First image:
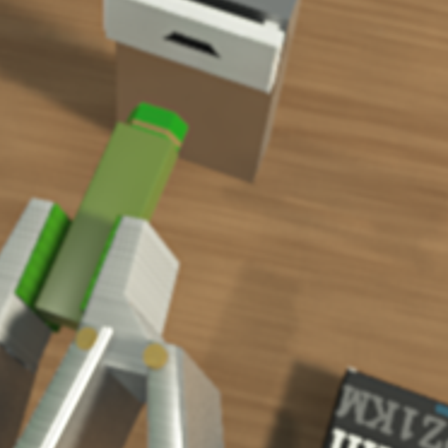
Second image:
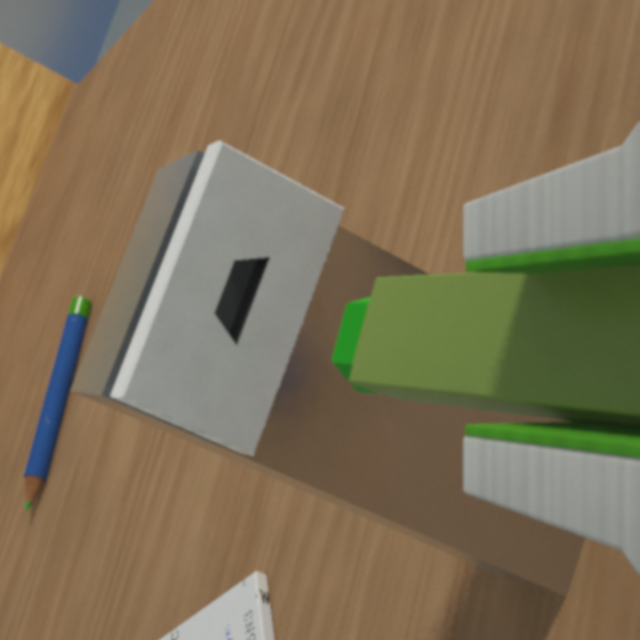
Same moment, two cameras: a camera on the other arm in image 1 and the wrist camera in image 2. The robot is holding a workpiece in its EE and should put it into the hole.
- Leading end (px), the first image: (159, 111)
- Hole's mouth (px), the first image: (191, 43)
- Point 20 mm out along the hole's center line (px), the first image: (160, 119)
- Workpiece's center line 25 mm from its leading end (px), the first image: (116, 210)
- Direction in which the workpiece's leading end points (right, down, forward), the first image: [0.35, -0.79, 0.50]
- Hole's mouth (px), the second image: (239, 293)
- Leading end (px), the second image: (352, 337)
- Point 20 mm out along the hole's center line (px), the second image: (321, 283)
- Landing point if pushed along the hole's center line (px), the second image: (295, 338)
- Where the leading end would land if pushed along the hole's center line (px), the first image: (180, 62)

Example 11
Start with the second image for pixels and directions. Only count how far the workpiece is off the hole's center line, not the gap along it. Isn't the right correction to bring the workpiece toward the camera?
Yes

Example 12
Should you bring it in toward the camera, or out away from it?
In toward the camera

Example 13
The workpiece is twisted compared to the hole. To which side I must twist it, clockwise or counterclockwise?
Clockwise

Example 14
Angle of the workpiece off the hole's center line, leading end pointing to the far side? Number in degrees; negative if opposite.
-1

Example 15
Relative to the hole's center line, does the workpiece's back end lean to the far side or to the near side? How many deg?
1° to the far side

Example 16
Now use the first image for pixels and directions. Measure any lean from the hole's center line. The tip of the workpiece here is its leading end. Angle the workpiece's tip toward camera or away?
away

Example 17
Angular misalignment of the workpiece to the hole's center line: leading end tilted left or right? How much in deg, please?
1° right

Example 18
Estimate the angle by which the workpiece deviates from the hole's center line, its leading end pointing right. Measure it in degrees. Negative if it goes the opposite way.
1
